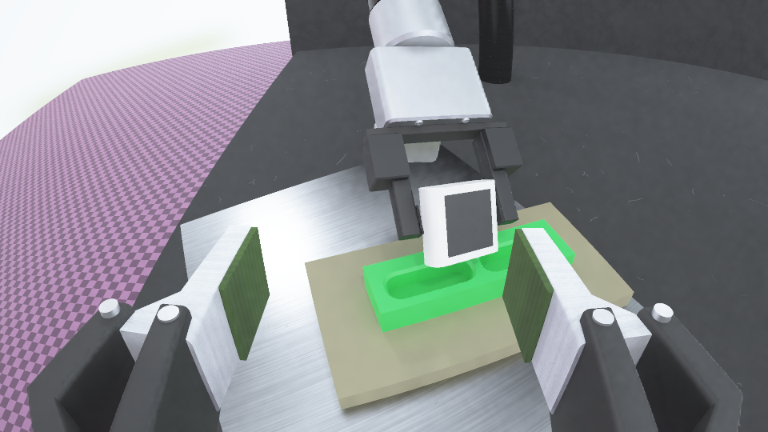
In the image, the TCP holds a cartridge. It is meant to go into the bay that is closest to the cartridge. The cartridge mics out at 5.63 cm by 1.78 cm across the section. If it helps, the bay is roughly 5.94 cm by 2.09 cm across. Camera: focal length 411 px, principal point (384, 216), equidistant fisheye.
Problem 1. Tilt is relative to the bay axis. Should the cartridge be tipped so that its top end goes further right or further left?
right
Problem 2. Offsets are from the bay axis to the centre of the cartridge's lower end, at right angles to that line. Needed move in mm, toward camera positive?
9 mm
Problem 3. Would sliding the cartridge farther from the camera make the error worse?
Yes
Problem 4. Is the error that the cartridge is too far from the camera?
Yes
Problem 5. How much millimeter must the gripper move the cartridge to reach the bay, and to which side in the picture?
20 mm to the left
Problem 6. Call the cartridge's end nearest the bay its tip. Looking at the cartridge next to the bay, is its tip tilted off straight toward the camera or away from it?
Its tip is tilted off toward the camera.
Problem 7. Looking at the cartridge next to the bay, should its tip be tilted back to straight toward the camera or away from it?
Its tip should be tilted back away from the camera.
